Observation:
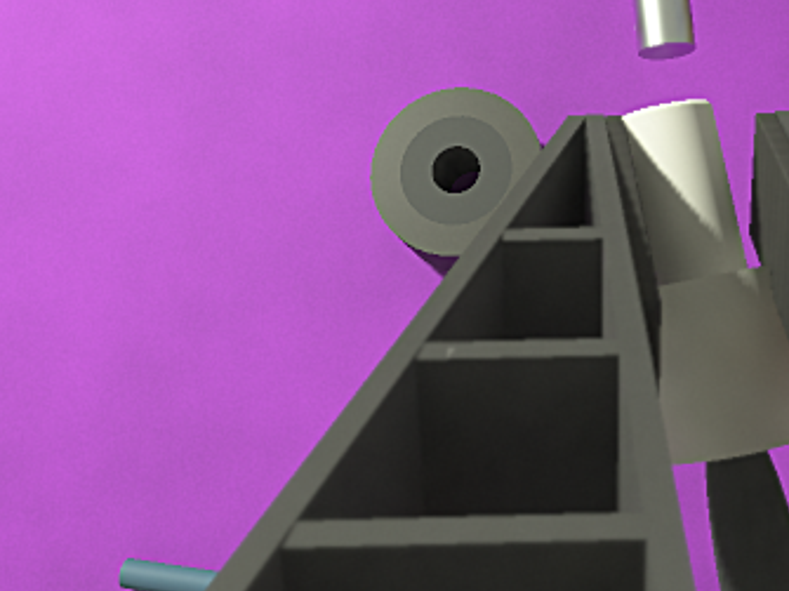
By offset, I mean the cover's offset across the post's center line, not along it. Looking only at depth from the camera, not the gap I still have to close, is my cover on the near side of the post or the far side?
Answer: It's on the far side.

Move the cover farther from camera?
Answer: No

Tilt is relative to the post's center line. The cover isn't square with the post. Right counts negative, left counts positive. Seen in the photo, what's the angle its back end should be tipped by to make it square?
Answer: 6°

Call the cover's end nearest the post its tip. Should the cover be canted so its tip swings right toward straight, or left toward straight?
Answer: Right

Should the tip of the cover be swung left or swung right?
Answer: It should be swung right.

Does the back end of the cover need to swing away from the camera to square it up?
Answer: No

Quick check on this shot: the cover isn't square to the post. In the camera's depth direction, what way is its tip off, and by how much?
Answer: Toward the camera, 5°

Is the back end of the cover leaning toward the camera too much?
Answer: No

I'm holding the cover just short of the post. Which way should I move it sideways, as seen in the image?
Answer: Right.

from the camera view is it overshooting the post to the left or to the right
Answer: to the left
